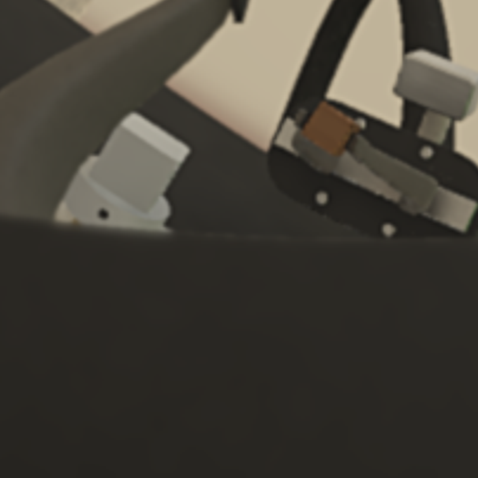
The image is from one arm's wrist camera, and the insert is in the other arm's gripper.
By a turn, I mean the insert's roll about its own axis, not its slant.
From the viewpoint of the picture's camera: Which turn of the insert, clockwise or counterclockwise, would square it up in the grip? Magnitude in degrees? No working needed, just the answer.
Counterclockwise, 9°
